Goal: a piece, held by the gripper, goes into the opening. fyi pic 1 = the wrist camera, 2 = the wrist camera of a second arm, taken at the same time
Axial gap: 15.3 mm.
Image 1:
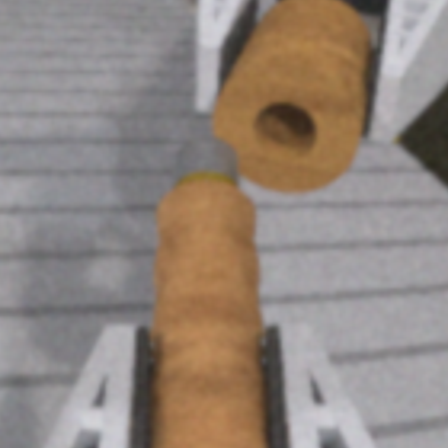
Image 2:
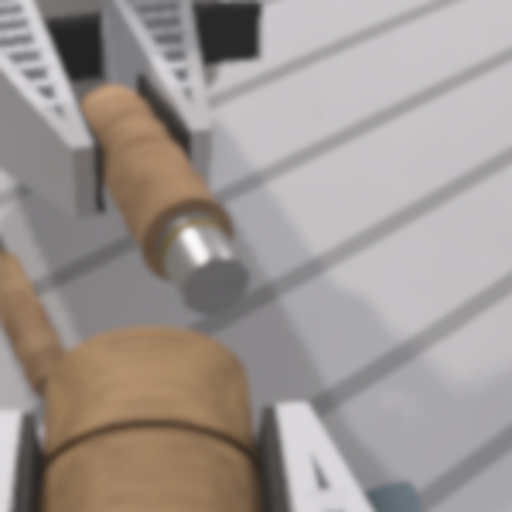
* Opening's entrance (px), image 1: (285,130)
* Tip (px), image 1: (205,159)
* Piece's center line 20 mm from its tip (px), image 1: (206,265)
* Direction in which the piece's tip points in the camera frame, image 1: [-0.01, -0.70, 0.72]
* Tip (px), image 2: (216,286)
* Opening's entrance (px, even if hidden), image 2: (147,392)
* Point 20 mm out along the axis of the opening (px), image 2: (144,273)
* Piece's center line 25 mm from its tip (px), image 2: (159,195)
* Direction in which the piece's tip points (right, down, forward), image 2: [0.25, 0.54, -0.81]
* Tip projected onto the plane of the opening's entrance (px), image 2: (226,380)
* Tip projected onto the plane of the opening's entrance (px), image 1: (229,111)
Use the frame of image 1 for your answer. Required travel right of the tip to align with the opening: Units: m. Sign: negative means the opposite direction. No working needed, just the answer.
0.0095
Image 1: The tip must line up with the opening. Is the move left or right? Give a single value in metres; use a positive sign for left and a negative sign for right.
-0.0095
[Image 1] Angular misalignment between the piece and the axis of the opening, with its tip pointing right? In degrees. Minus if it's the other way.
-17
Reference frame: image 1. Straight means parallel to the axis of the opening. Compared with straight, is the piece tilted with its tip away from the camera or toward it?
It's tilted with its tip toward the camera.
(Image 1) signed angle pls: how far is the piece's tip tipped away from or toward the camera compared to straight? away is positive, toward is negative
-6°
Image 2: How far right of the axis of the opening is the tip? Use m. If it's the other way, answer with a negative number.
0.0094
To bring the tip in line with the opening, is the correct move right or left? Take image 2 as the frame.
Left
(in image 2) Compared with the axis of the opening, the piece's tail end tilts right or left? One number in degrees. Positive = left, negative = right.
16
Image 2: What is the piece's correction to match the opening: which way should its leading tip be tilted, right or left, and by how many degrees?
Left, 16 degrees
